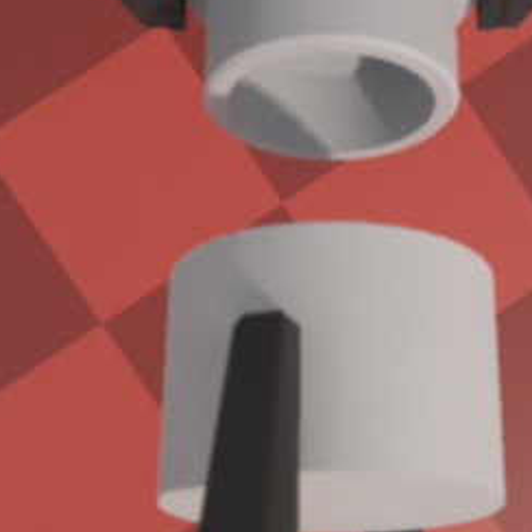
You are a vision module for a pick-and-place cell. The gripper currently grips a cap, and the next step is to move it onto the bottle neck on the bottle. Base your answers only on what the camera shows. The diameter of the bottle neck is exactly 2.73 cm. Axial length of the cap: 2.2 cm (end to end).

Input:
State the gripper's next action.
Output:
It's lined up and straight, so push it straight on.
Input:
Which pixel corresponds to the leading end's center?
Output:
(331, 282)
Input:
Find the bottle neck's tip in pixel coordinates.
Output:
(331, 106)
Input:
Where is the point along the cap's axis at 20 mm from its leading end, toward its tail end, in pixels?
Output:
(331, 480)
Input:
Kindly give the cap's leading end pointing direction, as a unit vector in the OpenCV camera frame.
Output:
[0.00, -0.92, 0.39]
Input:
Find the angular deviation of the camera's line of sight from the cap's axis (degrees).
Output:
70°
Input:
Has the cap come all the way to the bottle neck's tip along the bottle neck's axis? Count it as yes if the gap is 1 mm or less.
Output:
no
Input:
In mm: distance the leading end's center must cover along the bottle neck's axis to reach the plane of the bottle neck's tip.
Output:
20 mm
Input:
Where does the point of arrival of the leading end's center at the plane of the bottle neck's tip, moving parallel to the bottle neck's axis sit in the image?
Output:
(331, 106)
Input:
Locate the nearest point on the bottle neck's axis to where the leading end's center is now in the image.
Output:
(331, 282)
